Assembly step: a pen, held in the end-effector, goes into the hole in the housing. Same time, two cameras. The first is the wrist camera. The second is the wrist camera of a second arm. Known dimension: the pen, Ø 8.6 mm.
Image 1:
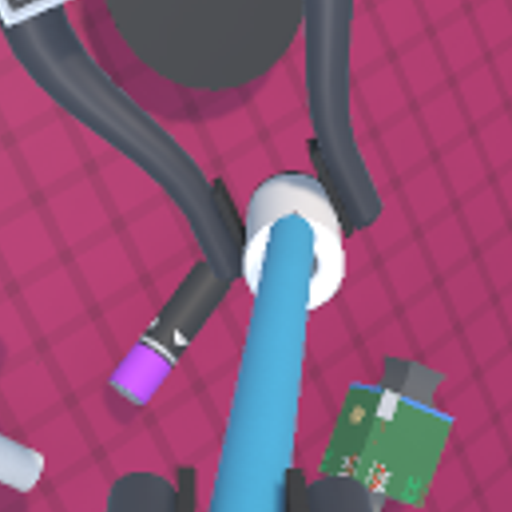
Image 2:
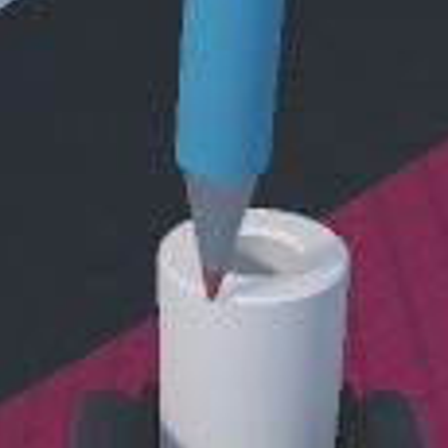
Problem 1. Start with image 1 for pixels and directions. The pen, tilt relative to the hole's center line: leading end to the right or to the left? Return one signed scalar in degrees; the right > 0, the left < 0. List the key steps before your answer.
Leading end at [295, 213]
50 mm back along its center line: [281, 302]
If it were straight, that would be at [299, 306]
The difference has a component of 17.5 px to the left
At about 6.28 px/mm, that's 17.5 / 6.28 = 2.8 mm
Its back end leans asin(2.8 / 50) = 3° that way, so its leading end points to the right
Answer: 3

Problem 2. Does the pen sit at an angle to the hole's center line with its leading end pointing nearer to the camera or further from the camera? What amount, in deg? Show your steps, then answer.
Leading end at [295, 213]
50 mm back along its center line: [281, 302]
If it were straight, that would be at [299, 306]
The difference has a component of 4.9 px nearer to the camera
At about 5.84 px/mm, that's 4.9 / 5.84 = 0.8 mm
Its back end leans asin(0.8 / 50) = 1° that way, so its leading end points further from the camera
Answer: Further, 1 deg

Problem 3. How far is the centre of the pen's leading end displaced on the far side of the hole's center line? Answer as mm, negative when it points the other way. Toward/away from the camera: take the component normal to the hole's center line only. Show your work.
Image 1: leading end at [295, 213], hole at [293, 266]
Image 2: leading end at [211, 298], hole at [254, 250]
Let g be the gap along the axis, d the offset away from image 1's camera, and s the offset to the right in image 1
s ≈ 0.7 mm
In image 1 it looks -10.3 mm out along the axis: 0.33 g + 0.94 d = -10.3
In image 2 it looks -4.9 mm out along the axis: 0.87 g + 0.47 d + 0.15 s = -4.9
Solving: g = 0.2 mm, d = -11.0 mm
Answer: -11.0
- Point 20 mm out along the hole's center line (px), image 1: [295, 302]
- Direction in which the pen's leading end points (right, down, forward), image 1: [0.14, -0.18, 0.97]
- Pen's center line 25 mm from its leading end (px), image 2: [229, 63]
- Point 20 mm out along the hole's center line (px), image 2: [260, 72]
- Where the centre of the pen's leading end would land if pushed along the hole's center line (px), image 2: [211, 300]
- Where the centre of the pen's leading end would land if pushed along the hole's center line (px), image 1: [295, 213]

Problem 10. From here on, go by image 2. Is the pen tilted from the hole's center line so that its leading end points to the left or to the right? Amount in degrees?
Left, 3 deg
